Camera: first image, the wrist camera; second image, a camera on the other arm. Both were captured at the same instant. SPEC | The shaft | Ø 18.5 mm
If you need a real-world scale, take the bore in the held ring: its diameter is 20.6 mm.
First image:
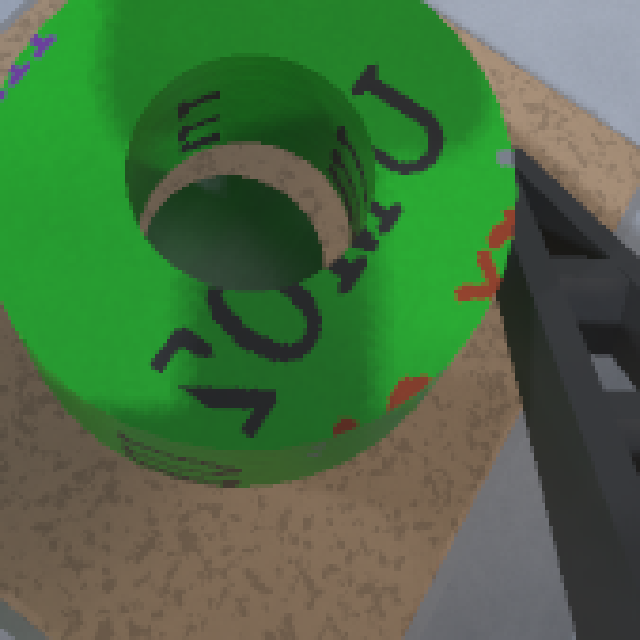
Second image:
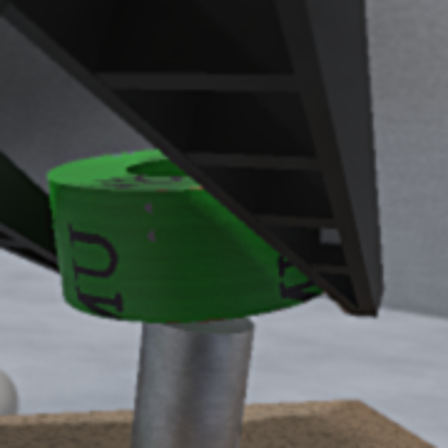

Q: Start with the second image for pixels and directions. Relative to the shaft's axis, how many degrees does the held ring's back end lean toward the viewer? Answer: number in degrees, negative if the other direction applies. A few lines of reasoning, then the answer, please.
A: If it were straight, the held ring would be seen about 77° from end-on
It's seen about 76° from end-on
Its back end leans 77 - 76 = 1° toward the viewer, so its leading end points away from the viewer
=> 1
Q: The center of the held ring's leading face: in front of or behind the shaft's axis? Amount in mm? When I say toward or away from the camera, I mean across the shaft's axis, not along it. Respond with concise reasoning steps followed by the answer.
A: The second image: leading end at (201, 286), shaft at (199, 318)
The first image: leading end at (245, 242), shaft at (234, 258)
Let g be the gap along the axis, d the offset away from the second image's camera, and s the offset to the right in the second image
s ≈ -0.4 mm
In the second image it looks 5.3 mm out along the axis: 0.97 g + 0.25 d = 5.3
In the first image it looks 0.3 mm across the axis (right is positive): -0.76 d + 0.65 s = 0.3
Solving: g = 5.7 mm, d = -0.7 mm
=> 0.7 mm in front
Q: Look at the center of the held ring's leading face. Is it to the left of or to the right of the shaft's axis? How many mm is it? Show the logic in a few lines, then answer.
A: Leading end at (201, 286), shaft at (199, 318)
Gap along the axis ≈ 5.6 mm
Pushed straight on, it lands at (197, 319)
Its miss has a component of 2.4 px to the left
Scale that way ≈ 6.09 px/mm
Offset = 2.4 / 6.09 = 0.4 mm
=> 0.4 mm left
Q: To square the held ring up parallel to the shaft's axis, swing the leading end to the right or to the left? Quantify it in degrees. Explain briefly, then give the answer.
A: Leading end at (201, 286)
10 mm back along its center line: (196, 225)
If it were straight, that would be at (208, 226)
The difference has a component of 12.0 px to the left
At about 6.28 px/mm, that's 12.0 / 6.28 = 1.9 mm
Its back end leans asin(1.9 / 10) = 11° that way, so its leading end points to the right
=> 11 deg left
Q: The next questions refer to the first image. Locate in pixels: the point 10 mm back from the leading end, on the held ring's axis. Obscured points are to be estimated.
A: (248, 206)
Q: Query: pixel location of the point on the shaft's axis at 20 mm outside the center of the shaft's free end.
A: (275, 164)
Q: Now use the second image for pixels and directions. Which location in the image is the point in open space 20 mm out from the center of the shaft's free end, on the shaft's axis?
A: (213, 199)
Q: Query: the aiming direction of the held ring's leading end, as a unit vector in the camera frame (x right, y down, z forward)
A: [0.02, 0.93, 0.36]
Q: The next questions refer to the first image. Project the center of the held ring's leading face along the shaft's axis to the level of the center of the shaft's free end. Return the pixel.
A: (234, 266)
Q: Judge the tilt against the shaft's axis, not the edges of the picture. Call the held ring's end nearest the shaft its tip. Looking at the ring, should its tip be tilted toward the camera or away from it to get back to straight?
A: toward
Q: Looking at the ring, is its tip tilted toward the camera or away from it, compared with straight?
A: away
